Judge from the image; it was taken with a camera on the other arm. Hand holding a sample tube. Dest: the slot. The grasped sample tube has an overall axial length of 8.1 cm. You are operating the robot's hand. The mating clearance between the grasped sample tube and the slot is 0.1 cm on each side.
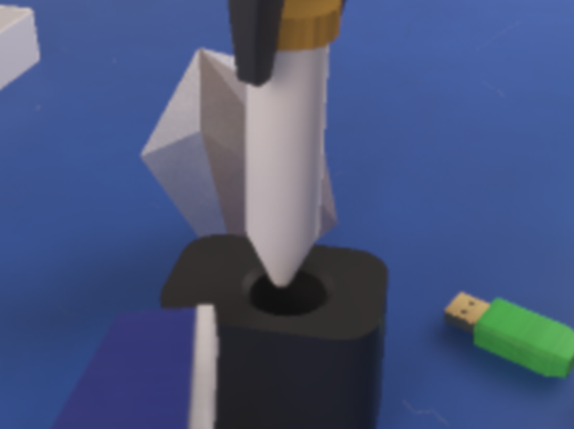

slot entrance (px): x=287, y=286
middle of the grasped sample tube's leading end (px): x=281, y=280
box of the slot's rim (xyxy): [249, 263, 326, 311]
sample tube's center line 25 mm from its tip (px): x=283, y=204
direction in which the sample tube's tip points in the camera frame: [-0.02, 0.87, 0.49]
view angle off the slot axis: 52 degrees
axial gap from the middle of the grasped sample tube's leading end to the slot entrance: 1 mm
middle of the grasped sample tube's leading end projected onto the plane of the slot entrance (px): x=281, y=284

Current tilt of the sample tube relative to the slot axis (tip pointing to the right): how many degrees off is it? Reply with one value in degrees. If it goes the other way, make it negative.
-2

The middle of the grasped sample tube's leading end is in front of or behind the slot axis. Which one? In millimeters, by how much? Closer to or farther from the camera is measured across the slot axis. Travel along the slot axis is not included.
behind, 1 mm

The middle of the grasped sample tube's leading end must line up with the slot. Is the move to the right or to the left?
right
